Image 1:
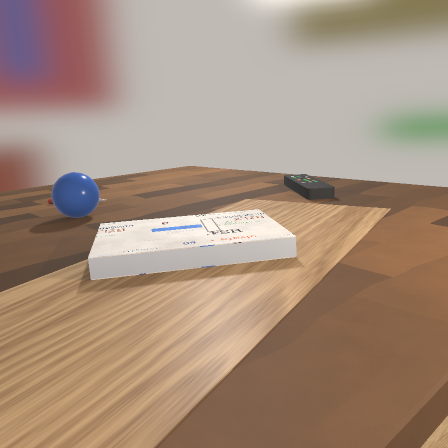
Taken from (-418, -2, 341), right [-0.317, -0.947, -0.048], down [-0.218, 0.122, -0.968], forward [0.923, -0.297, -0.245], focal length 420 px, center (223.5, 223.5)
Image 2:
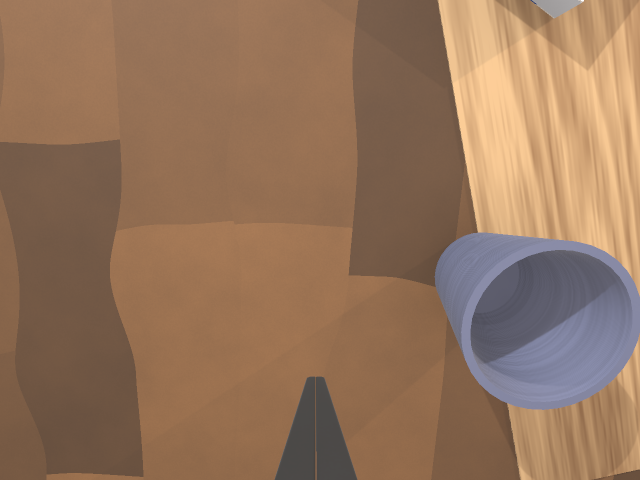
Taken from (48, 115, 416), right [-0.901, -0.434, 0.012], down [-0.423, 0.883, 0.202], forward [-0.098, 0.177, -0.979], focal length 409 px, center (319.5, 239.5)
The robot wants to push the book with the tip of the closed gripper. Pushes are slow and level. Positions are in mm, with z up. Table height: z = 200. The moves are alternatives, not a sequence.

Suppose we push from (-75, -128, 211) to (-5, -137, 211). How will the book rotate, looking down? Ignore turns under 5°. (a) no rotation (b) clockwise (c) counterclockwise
c

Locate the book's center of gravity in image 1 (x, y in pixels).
(189, 238)

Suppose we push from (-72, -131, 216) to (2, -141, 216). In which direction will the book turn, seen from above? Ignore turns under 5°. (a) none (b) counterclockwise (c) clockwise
b

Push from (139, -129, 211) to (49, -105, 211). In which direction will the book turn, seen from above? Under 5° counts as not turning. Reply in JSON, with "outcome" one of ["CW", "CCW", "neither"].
{"outcome": "neither"}
